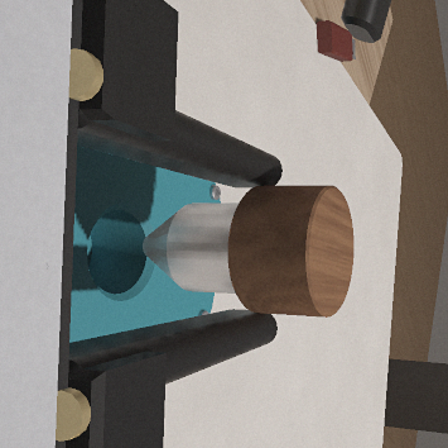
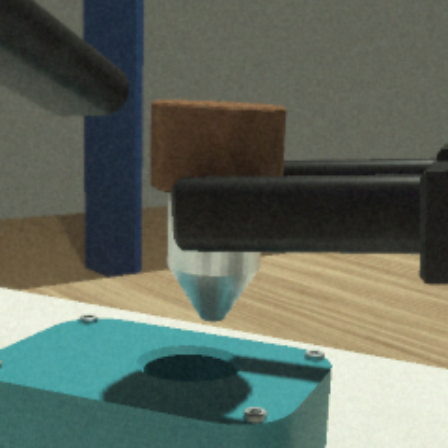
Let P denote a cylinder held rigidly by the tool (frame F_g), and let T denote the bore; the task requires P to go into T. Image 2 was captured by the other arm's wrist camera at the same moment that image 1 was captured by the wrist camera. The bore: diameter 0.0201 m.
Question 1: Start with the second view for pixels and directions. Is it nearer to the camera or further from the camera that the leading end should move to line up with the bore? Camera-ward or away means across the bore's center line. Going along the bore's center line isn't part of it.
Further
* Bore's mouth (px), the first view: (124, 252)
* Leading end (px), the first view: (149, 245)
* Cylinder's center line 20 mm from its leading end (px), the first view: (228, 248)
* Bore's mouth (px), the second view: (190, 362)
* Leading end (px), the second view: (212, 318)
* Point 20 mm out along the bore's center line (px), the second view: (192, 273)
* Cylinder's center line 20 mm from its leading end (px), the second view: (215, 224)
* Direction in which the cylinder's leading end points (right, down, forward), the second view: [-0.05, 0.96, 0.26]
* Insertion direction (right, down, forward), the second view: [-0.05, 0.96, 0.26]
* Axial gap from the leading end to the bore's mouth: 11 mm
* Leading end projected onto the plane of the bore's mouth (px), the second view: (210, 368)
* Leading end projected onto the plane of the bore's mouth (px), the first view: (109, 244)
